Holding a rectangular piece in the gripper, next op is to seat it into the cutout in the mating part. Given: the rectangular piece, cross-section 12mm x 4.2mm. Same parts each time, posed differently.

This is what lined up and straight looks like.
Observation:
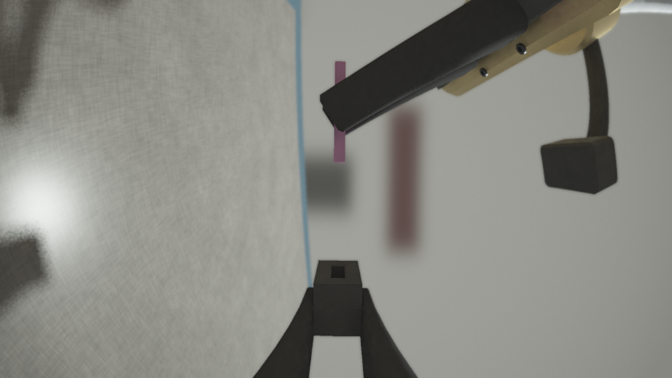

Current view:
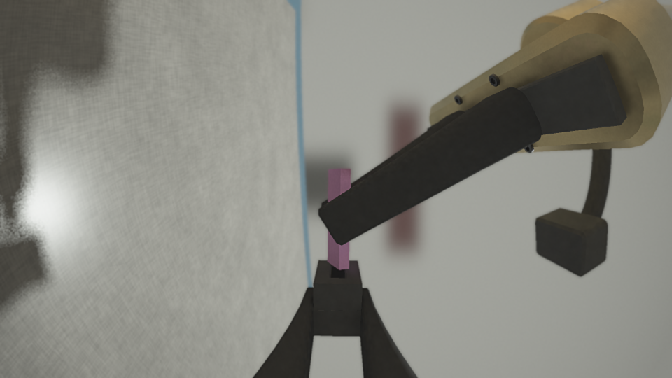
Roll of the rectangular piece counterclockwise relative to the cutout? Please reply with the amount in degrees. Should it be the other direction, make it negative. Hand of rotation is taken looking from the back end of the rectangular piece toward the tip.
24.6
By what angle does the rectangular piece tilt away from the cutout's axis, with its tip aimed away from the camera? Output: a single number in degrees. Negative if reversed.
-3.2
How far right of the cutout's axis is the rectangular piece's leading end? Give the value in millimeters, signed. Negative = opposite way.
-0.1
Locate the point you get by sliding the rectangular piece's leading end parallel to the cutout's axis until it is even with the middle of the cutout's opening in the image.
(337, 270)
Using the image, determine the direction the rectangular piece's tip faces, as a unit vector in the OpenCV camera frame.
[-0.01, 1.00, 0.03]

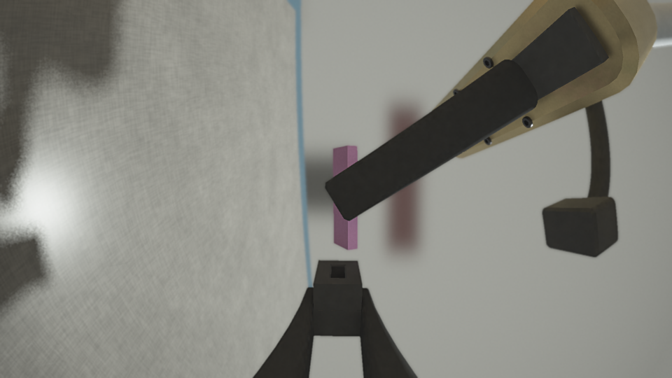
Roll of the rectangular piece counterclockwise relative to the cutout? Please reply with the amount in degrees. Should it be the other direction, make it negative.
27.5
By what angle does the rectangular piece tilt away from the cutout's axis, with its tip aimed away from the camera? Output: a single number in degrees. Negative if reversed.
-1.7
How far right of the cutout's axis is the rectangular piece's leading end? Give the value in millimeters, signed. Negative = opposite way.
2.7
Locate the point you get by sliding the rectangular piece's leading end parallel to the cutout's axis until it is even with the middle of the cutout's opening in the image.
(344, 271)
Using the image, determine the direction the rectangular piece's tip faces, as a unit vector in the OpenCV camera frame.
[0.01, 1.00, 0.05]

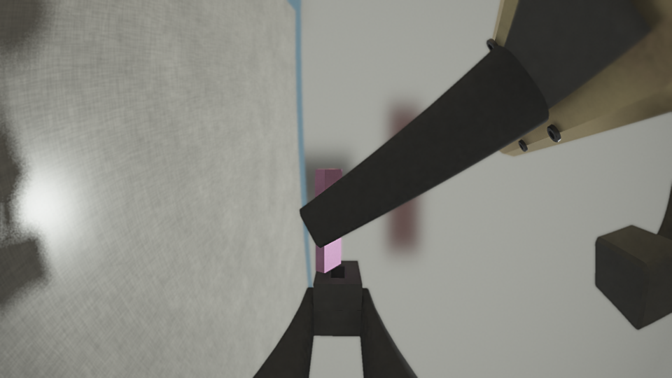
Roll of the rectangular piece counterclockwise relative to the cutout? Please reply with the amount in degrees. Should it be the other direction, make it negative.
-31.2
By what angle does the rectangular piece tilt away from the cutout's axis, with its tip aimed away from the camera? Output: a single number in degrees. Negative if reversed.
1.1
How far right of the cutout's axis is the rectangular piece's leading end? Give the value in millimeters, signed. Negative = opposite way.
-3.8
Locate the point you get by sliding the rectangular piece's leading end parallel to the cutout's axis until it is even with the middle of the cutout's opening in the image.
(328, 272)
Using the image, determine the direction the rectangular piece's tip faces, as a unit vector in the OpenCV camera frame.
[-0.01, 0.99, 0.10]

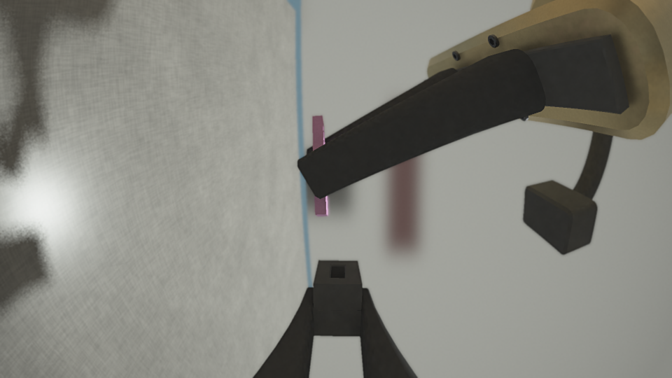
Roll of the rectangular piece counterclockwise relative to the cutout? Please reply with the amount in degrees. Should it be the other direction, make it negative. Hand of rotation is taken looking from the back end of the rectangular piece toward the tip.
0.0
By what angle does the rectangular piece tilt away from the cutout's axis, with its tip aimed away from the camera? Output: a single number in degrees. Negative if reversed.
-14.1
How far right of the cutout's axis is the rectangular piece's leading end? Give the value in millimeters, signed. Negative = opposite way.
-6.5
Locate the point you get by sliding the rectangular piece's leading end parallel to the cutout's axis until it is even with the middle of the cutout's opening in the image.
(321, 272)
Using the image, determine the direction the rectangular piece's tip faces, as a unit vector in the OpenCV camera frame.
[0.05, 0.99, -0.16]
